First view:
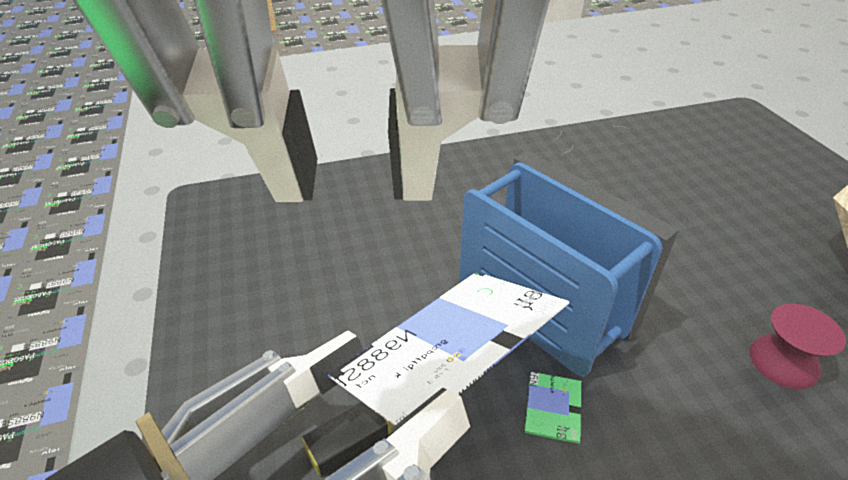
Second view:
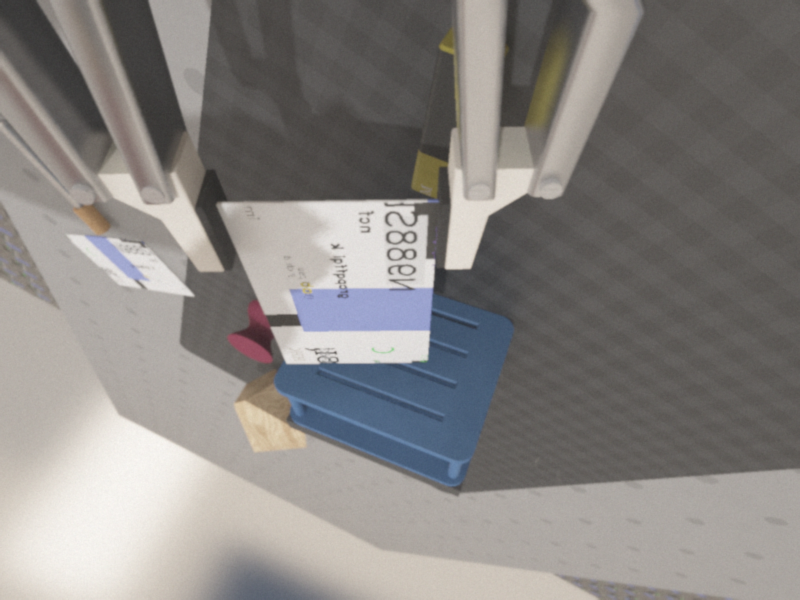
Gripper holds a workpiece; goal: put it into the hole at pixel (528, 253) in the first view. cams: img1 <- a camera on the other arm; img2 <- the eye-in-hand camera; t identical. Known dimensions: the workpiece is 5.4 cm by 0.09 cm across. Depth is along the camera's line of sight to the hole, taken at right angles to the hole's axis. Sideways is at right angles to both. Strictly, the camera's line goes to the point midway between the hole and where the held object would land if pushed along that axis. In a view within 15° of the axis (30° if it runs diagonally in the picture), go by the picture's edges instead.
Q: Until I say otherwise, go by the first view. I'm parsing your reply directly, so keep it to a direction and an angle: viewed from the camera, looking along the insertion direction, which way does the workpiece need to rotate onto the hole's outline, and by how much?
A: clockwise 22°
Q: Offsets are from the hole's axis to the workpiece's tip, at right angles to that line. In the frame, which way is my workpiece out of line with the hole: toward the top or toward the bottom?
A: bottom
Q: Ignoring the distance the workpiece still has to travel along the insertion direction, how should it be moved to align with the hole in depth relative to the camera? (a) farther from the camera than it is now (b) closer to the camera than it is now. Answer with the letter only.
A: a
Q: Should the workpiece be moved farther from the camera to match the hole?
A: Yes
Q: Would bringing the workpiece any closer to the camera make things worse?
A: Yes
